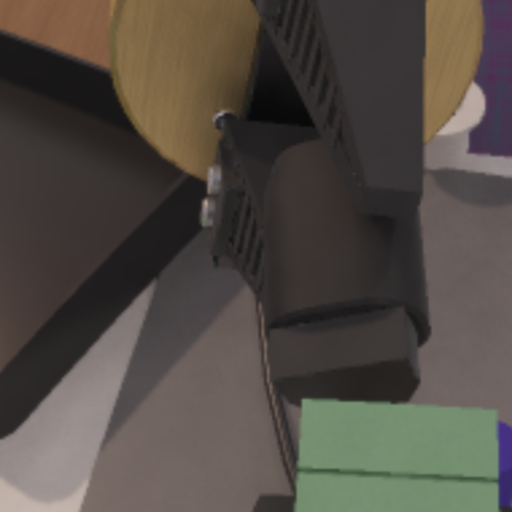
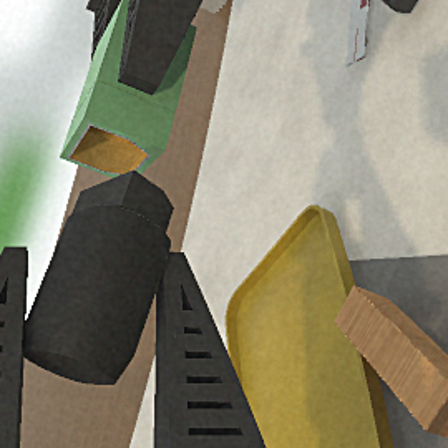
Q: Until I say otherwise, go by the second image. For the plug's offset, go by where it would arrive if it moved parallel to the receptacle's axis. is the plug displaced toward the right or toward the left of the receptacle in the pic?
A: toward the right

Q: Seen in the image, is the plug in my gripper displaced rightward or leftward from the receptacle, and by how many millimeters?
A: Rightward, 7.1 mm

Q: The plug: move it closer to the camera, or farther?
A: Farther

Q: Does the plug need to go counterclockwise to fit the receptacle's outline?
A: Yes

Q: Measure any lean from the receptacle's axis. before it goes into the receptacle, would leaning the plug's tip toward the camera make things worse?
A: no

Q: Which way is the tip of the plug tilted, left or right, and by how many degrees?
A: Right, 3 degrees

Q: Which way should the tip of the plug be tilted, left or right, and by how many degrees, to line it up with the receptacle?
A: Left, 3 degrees
